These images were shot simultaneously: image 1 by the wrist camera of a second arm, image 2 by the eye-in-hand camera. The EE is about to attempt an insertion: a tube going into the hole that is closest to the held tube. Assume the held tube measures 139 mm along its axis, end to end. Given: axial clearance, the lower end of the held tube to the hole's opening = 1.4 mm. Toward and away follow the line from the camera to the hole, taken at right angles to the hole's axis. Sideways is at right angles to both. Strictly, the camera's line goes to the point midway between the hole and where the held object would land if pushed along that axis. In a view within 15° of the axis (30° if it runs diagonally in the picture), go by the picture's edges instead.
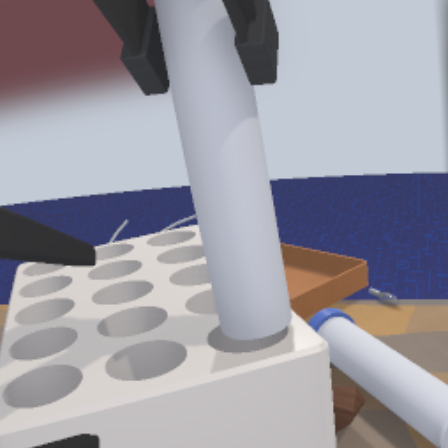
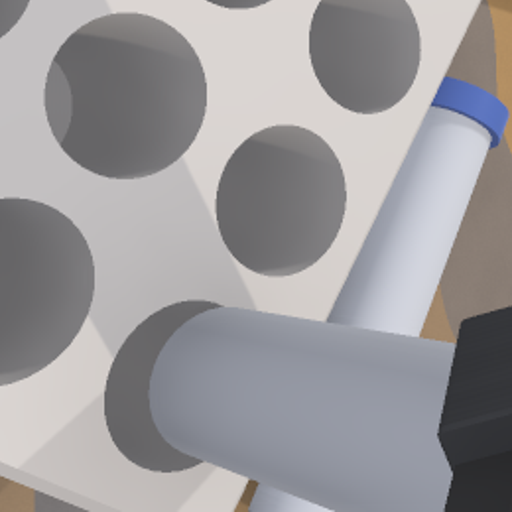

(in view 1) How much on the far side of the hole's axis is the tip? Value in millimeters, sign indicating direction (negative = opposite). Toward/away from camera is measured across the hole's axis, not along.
4.4

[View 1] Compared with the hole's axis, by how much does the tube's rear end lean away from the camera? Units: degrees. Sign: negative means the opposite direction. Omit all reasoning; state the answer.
-2

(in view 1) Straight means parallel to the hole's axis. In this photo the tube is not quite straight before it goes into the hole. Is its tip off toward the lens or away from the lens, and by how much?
Away from the lens, 2°

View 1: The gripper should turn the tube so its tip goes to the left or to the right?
So the tip goes to the left.

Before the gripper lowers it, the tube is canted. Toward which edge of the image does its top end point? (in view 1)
Left
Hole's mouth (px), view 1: (247, 333)
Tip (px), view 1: (256, 324)
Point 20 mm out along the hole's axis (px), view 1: (240, 285)
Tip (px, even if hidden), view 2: (217, 380)
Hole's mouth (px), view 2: (185, 384)
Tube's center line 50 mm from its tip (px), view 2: (358, 418)
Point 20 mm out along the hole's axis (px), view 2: (241, 398)
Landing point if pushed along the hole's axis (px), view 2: (213, 379)
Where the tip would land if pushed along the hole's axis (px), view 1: (257, 327)
